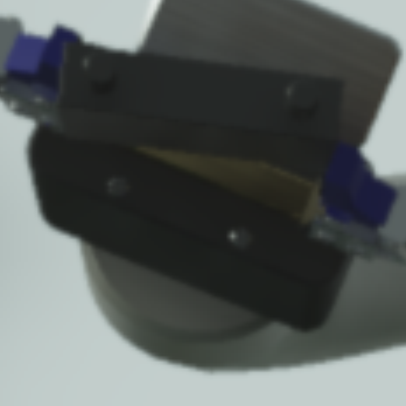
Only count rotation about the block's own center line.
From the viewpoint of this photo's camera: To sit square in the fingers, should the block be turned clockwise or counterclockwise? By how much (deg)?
clockwise, 16 degrees

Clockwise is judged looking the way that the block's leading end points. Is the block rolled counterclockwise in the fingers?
no
